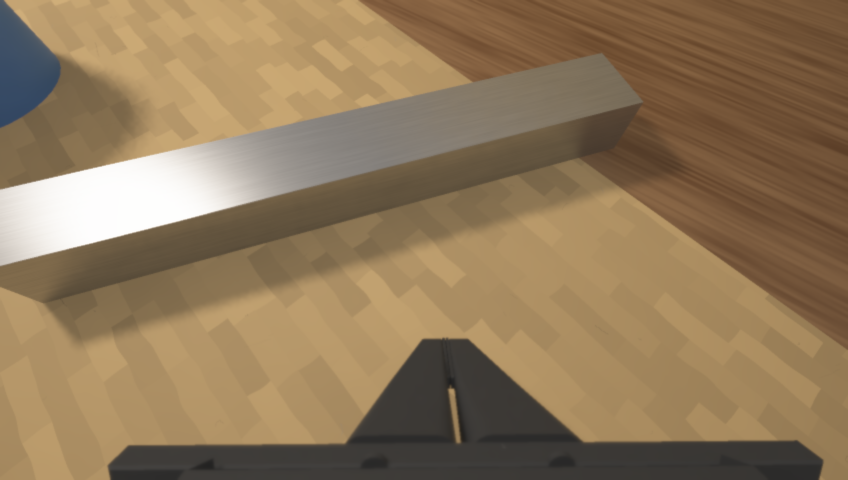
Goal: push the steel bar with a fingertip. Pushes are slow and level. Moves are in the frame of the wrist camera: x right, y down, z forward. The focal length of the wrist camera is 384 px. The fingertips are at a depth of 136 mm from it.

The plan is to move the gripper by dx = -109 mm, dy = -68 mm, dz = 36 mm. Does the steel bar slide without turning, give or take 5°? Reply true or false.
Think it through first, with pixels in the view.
The push goes from (445, 342) to (196, 169).
In the view, it goes mostly left.
The center of mass is at (347, 167).
The push's line passes below the center of mass.
Pushing left, below the center of mass, turns it clockwise.
Answer: false

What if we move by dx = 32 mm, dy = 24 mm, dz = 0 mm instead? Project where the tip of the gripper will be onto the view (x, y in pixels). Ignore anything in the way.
(534, 409)
